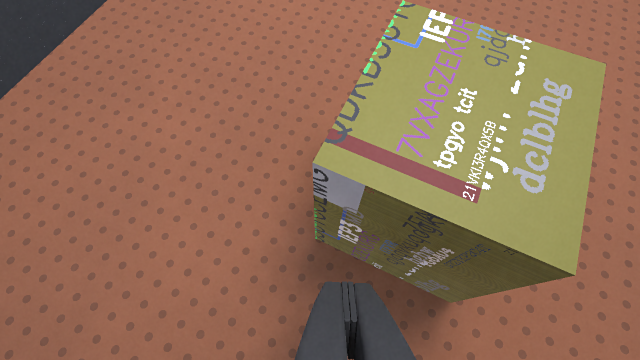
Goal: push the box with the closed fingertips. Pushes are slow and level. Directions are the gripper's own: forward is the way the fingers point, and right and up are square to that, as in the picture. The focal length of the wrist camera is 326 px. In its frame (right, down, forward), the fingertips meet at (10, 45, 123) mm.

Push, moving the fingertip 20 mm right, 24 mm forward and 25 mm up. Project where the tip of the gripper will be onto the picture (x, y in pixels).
(394, 214)

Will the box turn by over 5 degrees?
No.
